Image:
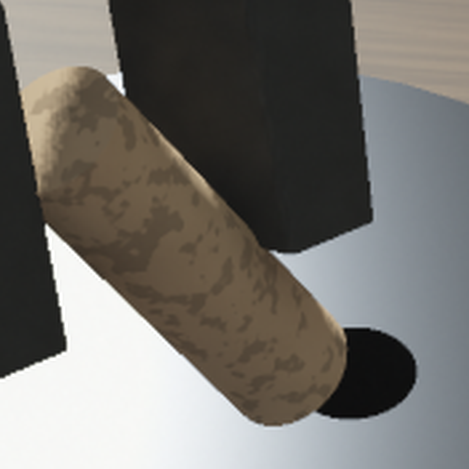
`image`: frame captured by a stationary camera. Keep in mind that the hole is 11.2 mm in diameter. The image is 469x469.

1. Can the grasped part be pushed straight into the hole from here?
Not yet. Tilt the grasped part's top 25 degrees right and 14 degrees farther from the camera, pivoting on its bottom. Shift the grasped part 5 mm right and 12 mm farther from the camera. Then guide it straight in.
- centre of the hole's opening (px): [352, 372]
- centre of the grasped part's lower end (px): [288, 365]
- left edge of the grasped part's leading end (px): [229, 384]
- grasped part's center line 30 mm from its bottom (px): [103, 179]
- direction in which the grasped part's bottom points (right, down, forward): [0.43, 0.60, 0.68]
